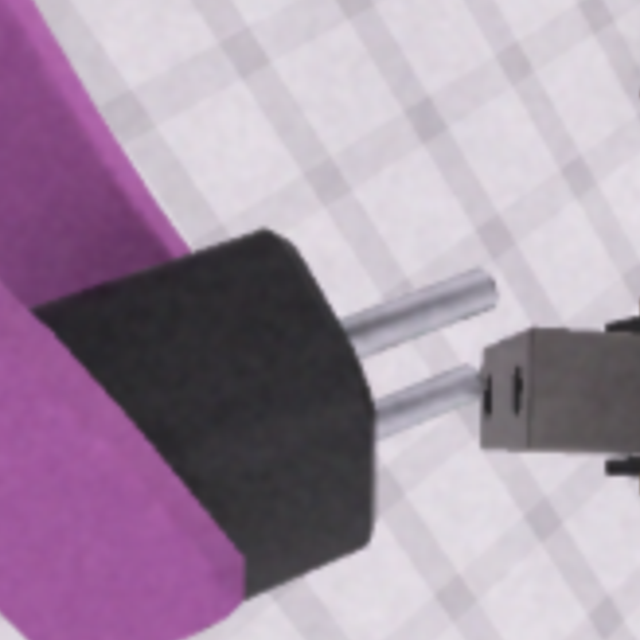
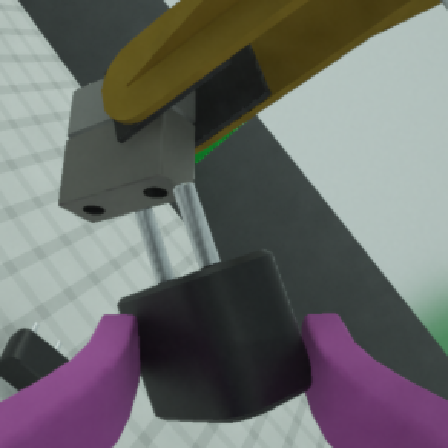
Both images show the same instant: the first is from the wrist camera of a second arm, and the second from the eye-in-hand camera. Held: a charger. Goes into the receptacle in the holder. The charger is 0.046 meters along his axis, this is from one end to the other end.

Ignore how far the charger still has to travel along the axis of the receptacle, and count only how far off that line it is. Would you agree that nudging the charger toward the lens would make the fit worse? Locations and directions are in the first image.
Yes
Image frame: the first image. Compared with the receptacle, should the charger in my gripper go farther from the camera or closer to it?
It should go farther from the camera.
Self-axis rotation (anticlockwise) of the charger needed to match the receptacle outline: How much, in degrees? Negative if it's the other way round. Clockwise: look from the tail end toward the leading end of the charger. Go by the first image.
-27
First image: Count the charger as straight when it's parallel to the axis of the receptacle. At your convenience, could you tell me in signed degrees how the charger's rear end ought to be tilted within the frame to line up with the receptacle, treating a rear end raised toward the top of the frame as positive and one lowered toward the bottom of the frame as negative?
+24°
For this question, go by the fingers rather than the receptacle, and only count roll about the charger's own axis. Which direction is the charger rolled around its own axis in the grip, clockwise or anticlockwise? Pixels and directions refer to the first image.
Clockwise
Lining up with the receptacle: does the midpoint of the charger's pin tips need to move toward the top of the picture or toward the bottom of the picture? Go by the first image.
Down
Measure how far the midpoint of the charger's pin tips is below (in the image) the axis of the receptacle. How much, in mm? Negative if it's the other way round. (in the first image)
-6.3
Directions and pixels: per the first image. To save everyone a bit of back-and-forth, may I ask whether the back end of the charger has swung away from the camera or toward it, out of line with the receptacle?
Toward
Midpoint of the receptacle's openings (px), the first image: (501, 393)
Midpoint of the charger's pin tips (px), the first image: (483, 335)
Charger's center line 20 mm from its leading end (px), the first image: (304, 406)
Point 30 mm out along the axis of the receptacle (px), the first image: (229, 380)
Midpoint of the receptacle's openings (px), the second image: (123, 201)
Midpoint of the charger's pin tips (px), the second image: (161, 197)
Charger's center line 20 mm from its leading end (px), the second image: (191, 288)
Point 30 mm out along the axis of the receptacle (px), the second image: (115, 327)
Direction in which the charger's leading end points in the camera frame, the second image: [-0.32, -0.91, 0.25]
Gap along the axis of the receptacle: 4.8 mm
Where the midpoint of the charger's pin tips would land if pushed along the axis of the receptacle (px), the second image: (162, 177)
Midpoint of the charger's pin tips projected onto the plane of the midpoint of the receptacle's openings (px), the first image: (529, 338)
